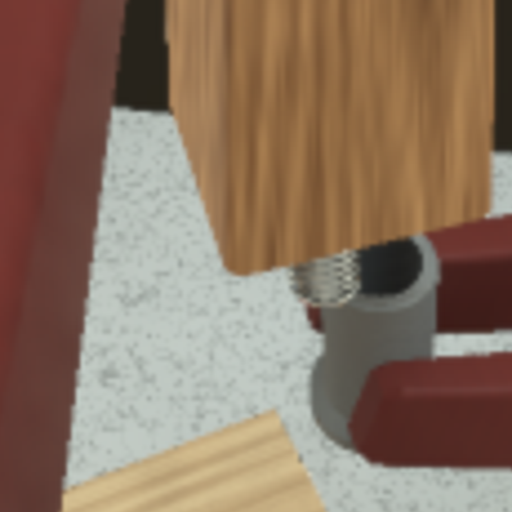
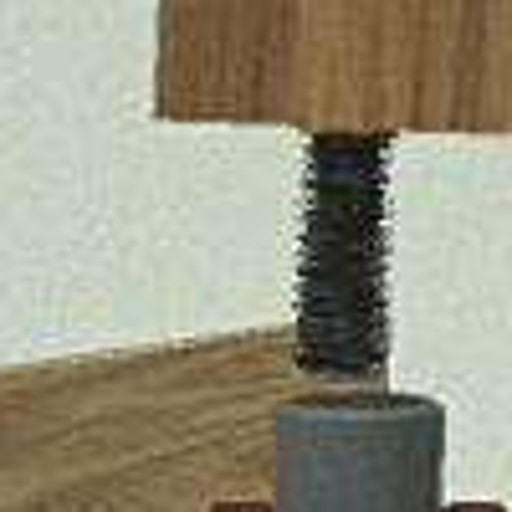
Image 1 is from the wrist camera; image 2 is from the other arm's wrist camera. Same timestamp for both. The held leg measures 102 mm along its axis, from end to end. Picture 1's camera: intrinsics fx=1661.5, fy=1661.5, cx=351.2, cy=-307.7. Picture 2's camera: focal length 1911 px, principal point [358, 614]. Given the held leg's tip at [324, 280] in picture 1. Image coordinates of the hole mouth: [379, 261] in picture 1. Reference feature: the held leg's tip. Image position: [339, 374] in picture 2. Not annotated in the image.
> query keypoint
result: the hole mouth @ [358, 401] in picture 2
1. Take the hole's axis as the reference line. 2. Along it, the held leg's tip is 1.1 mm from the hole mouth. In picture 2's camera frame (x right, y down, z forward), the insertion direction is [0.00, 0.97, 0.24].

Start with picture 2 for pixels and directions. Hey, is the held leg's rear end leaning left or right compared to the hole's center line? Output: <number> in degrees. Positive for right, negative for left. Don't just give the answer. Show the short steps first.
Tip at [339, 374]
20 mm back along its center line: [349, 103]
If it were straight, that would be at [338, 102]
The difference has a component of 11.4 px right
At about 13.59 px/mm, that's 11.4 / 13.59 = 0.8 mm
Its rear end leans asin(0.8 / 20) = 2° that way, so its tip points left
=> +2
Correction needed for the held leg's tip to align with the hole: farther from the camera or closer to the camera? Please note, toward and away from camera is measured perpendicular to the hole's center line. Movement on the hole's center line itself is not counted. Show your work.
Picture 2: tip at [339, 374], hole at [358, 401]
Picture 1: tip at [324, 280], hole at [379, 261]
Let g be the gap along the axis, d the offset away from picture 2's camera, and s the offset to the right in picture 2
s ≈ -1.4 mm
In picture 2 it looks 2.0 mm out along the axis: 0.99 g + 0.13 d = 2.0
In picture 1 it looks -5.8 mm across the axis (right is positive): -0.94 d - 0.35 s = -5.8
Solving: g = 1.1 mm, d = 6.7 mm
=> closer
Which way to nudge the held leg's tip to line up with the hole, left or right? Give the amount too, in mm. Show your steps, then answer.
Tip at [339, 374], hole at [358, 401]
Gap along the axis ≈ 1.1 mm
Pushed straight in, it lands at [339, 389]
Its miss has a component of 19.2 px left
Scale that way ≈ 13.4 px/mm
Offset = 19.2 / 13.4 = 1.4 mm
=> right, 1.4 mm
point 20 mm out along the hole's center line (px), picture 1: [382, 126]
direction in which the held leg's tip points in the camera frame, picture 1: [-0.01, 0.88, 0.47]
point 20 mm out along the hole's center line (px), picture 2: [358, 117]
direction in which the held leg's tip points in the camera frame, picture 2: [-0.04, 0.97, 0.26]
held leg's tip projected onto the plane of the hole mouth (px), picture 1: [324, 287]
